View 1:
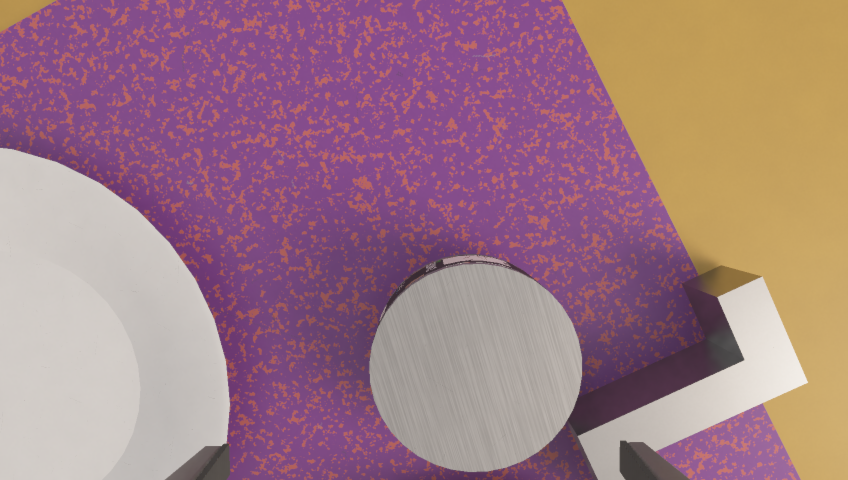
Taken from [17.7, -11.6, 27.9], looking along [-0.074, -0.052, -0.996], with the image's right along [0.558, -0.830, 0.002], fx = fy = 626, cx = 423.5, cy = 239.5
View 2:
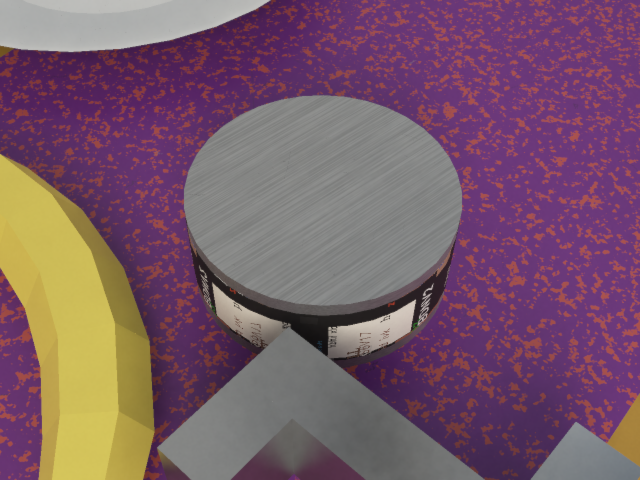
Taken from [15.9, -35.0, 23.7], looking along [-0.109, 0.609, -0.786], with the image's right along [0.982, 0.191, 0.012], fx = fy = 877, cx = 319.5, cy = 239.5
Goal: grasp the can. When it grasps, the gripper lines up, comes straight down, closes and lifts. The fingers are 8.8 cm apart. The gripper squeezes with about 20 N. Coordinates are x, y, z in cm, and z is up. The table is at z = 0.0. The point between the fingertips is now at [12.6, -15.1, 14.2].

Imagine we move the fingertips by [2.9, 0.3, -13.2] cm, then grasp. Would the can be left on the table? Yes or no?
Yes
